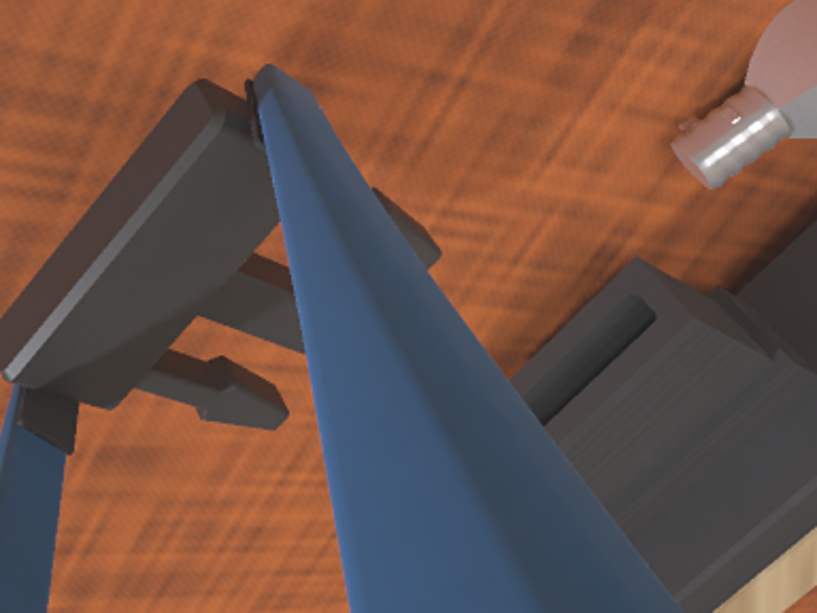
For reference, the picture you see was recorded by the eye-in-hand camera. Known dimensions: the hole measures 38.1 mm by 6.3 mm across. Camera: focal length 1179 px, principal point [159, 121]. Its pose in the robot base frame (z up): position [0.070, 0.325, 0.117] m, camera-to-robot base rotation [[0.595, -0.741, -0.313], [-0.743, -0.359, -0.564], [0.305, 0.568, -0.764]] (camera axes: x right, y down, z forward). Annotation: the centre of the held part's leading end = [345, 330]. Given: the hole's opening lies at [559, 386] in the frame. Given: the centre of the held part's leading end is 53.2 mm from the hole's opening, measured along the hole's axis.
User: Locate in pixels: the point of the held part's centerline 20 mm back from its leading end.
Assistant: [237, 287]

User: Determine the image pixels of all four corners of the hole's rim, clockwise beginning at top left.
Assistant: [468, 449], [633, 289], [659, 317], [487, 479]

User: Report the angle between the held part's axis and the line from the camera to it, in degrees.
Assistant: 44°

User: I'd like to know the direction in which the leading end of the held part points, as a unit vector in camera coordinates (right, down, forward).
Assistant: [0.74, 0.36, 0.56]

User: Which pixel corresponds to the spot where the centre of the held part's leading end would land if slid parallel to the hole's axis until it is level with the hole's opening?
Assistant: [569, 419]

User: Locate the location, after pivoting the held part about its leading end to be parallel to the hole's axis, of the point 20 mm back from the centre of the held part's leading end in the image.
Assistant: [237, 287]

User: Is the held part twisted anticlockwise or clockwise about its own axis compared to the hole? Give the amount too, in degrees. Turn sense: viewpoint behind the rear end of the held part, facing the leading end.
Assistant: 0°

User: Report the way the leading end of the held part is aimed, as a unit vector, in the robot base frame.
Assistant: [0.00, -1.00, 0.00]

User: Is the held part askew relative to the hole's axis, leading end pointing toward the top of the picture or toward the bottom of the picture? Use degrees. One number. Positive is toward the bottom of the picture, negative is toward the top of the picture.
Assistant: 0

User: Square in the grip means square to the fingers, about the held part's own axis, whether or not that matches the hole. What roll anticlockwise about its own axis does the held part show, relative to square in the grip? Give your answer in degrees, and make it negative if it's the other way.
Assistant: 0

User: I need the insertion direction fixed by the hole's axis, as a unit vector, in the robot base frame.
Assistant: [0.00, -1.00, 0.00]

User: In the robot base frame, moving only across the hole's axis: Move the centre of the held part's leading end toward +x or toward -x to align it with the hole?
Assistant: +x

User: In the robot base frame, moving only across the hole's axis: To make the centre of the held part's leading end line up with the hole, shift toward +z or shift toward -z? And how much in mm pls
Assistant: -z, 5 mm

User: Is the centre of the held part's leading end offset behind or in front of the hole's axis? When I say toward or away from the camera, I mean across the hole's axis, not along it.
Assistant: in front

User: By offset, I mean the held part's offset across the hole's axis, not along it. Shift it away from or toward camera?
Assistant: Away

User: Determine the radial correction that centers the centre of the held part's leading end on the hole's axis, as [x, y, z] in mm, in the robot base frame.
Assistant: [2.0, 0.0, -5.1]
